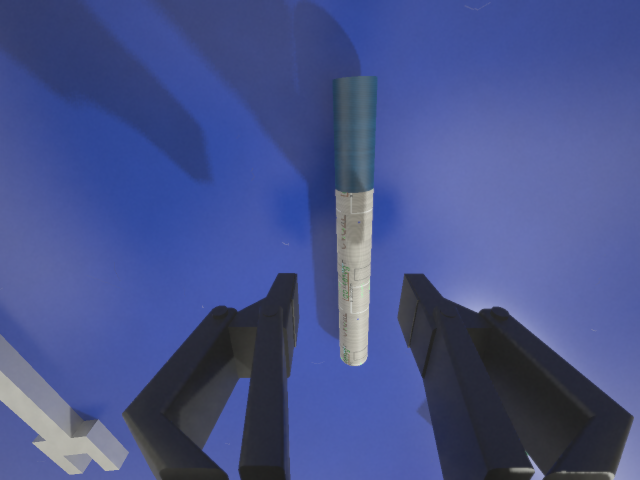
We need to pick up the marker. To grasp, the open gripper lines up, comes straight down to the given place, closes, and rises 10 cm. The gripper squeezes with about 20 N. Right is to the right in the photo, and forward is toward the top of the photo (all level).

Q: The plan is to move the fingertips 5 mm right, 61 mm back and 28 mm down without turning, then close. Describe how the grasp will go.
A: It's held firmly, and lifts cleanly.

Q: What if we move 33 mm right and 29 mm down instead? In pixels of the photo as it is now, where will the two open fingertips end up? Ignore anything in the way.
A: (370, 260) and (452, 260)

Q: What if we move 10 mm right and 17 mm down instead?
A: (323, 273) and (413, 273)

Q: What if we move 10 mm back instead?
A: (299, 314) and (397, 315)

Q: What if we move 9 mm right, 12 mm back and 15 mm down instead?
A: (320, 296) and (408, 296)
